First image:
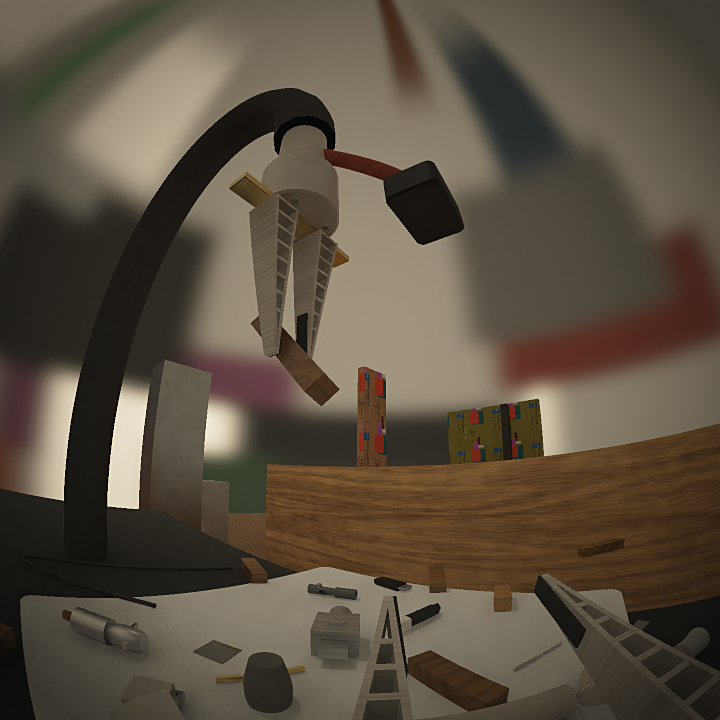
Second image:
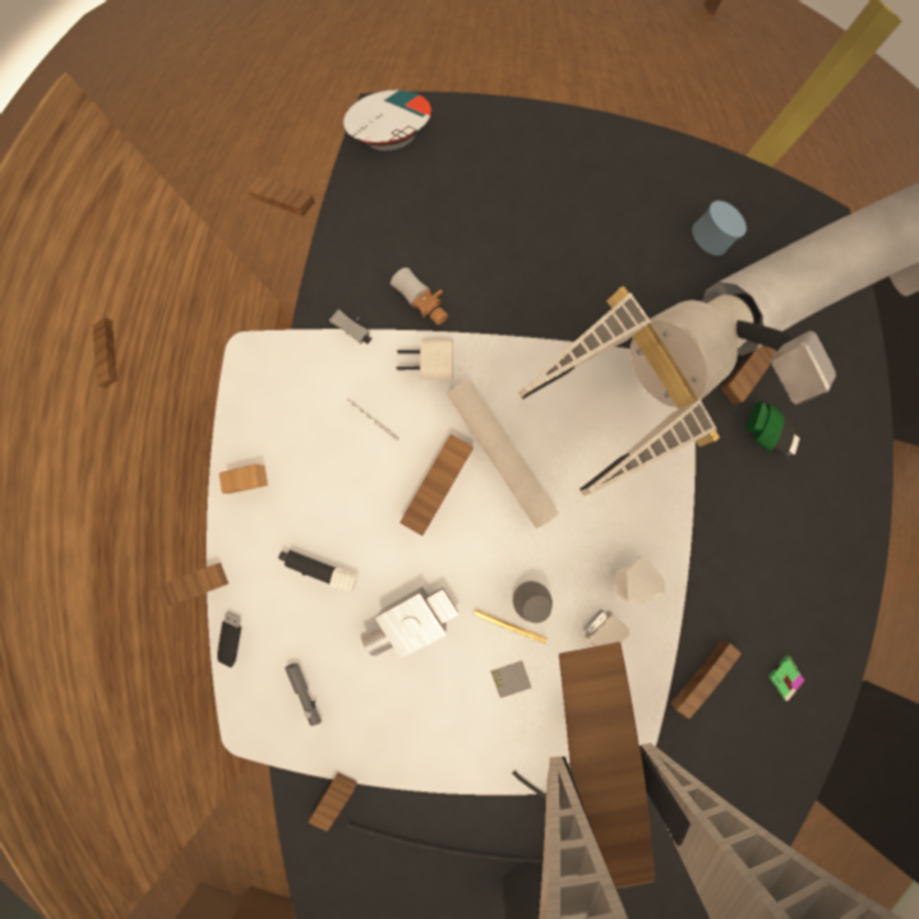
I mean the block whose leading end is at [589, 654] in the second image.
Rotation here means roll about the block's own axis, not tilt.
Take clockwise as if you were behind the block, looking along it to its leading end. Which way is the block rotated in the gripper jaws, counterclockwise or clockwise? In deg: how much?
counterclockwise, 17°
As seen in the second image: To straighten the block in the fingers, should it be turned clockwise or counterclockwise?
clockwise
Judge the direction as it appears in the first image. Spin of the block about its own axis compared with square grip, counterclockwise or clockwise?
clockwise
